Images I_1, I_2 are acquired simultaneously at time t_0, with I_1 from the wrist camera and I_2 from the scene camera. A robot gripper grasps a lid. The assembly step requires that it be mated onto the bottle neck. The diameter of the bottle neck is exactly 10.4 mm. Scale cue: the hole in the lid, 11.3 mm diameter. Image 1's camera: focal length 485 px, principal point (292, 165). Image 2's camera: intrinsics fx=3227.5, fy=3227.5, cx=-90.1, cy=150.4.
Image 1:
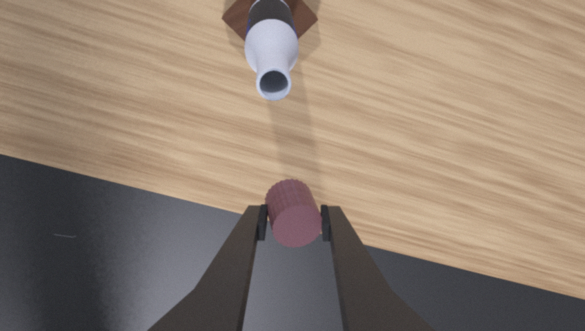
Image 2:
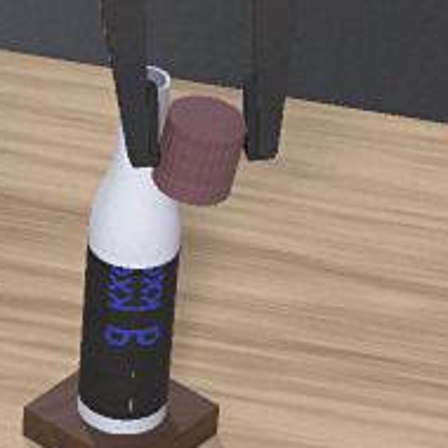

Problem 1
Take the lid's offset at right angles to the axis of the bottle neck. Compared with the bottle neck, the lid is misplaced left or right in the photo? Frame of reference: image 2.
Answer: Right
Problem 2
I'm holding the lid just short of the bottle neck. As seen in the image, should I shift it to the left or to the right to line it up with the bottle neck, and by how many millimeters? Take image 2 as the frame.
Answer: To the left, 10.7 mm
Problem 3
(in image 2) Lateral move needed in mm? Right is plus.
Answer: -10.7 mm
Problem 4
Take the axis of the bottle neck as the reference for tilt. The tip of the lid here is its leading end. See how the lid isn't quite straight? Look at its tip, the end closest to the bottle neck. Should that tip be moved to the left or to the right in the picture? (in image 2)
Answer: Right
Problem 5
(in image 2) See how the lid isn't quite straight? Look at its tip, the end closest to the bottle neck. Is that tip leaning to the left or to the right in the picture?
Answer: Left
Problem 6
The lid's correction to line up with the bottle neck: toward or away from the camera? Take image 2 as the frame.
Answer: Away
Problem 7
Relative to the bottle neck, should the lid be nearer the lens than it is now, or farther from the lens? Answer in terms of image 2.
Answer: Farther
